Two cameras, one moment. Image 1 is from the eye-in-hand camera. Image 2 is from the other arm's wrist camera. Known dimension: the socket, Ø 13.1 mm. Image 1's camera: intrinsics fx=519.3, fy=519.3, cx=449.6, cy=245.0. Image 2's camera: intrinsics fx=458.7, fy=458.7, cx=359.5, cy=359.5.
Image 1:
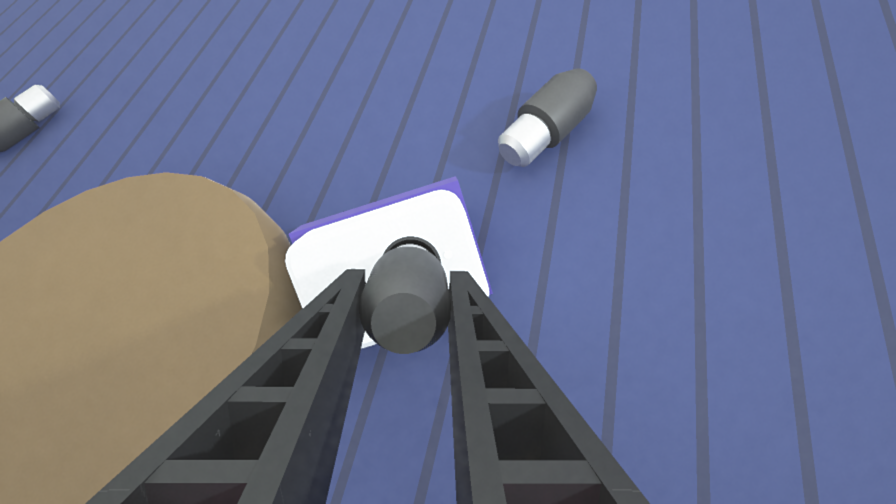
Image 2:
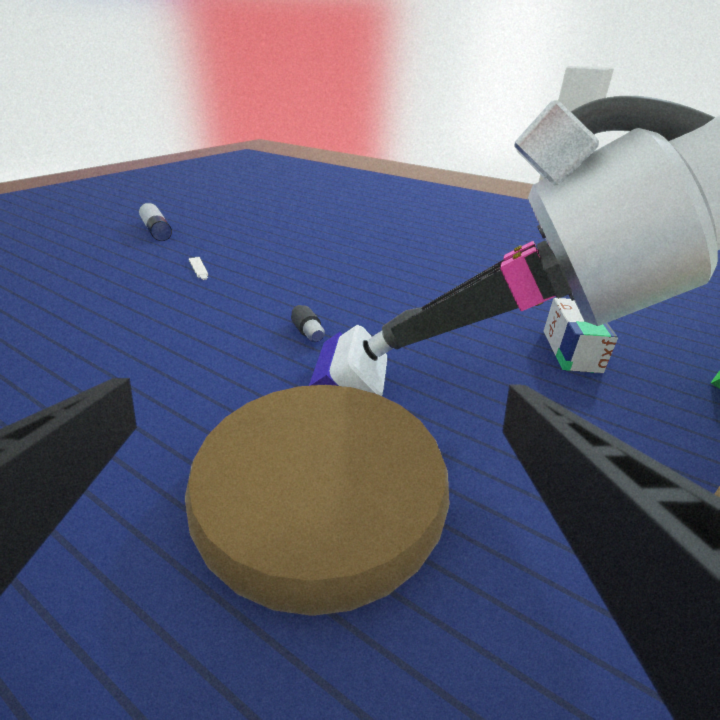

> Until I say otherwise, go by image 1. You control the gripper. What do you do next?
It's lined up and straight, so slide it straight in.

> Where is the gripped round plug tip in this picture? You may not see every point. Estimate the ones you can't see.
(410,268)

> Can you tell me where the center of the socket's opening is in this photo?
(411,265)

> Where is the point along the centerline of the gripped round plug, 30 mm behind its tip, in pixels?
(405,308)

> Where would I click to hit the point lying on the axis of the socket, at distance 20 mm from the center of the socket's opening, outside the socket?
(407,289)

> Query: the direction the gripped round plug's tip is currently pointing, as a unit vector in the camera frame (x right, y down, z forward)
[-0.05, -0.20, 0.98]

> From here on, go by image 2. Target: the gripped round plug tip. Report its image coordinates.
(372,349)

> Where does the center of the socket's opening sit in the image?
(370,350)

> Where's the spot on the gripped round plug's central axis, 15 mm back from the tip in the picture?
(392,336)

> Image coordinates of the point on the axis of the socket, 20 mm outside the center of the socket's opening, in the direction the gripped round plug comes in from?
(396,333)

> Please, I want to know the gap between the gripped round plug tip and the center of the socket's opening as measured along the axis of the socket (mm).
2 mm

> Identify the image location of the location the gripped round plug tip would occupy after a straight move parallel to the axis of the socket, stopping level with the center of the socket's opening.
(370,350)

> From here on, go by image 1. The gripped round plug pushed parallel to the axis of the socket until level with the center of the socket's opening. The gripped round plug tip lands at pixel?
(410,266)

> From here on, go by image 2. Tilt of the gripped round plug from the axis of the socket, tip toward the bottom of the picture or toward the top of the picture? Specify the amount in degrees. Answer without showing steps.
down, 0.3 degrees
